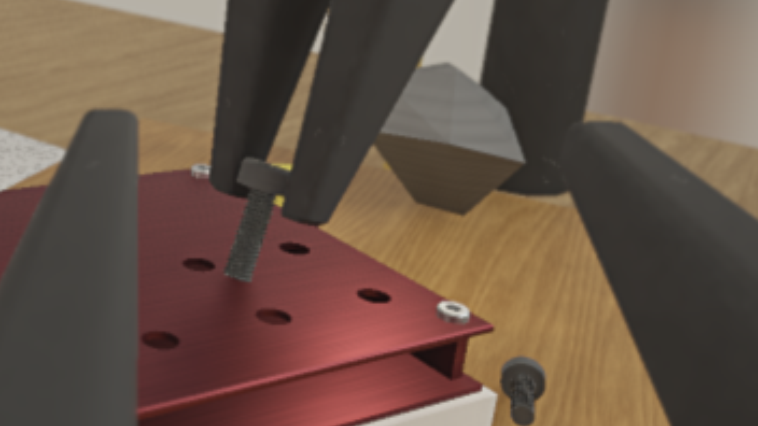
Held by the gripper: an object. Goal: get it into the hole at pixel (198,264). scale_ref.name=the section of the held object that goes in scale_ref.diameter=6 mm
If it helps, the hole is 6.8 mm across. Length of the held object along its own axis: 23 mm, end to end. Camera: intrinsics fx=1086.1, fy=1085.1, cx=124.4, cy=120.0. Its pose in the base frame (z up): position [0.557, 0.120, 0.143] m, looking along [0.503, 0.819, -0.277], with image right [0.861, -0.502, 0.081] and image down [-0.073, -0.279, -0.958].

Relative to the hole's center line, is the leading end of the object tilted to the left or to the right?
left
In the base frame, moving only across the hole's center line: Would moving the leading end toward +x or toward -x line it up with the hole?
-x
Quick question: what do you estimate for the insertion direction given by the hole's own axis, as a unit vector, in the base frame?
[0.00, 0.00, -1.00]
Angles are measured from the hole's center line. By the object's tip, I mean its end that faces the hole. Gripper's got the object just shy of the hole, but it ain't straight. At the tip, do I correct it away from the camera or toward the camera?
Away
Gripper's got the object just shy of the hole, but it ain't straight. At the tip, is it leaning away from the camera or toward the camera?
Toward
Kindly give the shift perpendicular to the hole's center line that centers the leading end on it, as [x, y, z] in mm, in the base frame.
[-2.5, 9.4, 0.0]
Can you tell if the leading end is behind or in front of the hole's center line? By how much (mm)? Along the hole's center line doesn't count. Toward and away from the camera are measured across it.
5.9 mm in front
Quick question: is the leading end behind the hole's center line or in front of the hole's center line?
in front
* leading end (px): [236, 276]
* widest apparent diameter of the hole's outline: 34 px
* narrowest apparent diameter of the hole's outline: 13 px
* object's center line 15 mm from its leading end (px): [260, 203]
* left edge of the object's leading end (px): [222, 272]
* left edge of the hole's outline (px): [182, 262]
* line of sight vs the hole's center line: 67°
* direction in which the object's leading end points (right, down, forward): [-0.30, 0.95, 0.06]
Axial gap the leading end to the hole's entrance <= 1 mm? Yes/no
yes
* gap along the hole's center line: 1.0 mm
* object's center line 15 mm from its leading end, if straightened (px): [245, 204]
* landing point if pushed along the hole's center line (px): [236, 281]
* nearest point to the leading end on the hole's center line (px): [199, 260]
